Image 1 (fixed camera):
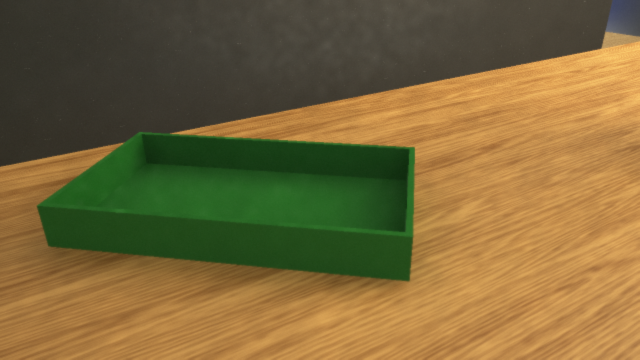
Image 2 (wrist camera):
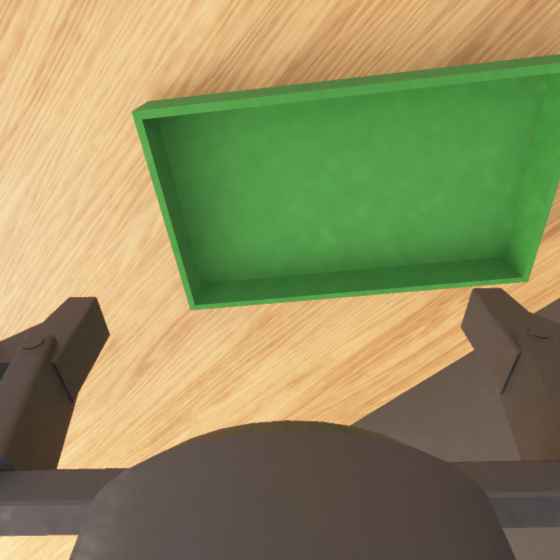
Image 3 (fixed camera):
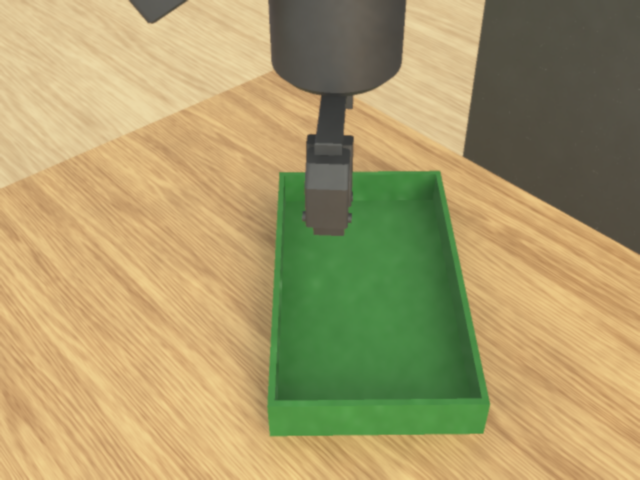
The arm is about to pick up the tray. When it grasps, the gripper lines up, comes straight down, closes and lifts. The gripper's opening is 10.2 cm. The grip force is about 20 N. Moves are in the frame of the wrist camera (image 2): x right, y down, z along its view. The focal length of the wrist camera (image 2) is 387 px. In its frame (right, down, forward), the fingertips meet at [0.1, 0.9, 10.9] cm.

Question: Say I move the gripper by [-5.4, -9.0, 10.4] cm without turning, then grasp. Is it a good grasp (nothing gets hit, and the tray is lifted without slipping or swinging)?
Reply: Yes.

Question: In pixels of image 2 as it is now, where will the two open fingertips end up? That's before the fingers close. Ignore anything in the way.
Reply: [92, 135] and [276, 130]

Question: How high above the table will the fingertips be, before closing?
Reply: 0.8 cm

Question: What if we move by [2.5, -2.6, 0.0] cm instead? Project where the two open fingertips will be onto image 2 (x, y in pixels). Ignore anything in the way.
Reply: [194, 224] and [556, 215]

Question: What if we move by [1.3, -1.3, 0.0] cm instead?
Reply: [150, 271] and [513, 263]

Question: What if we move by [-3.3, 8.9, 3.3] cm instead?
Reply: [56, 550] and [333, 546]

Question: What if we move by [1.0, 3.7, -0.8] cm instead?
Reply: [128, 462] and [520, 455]
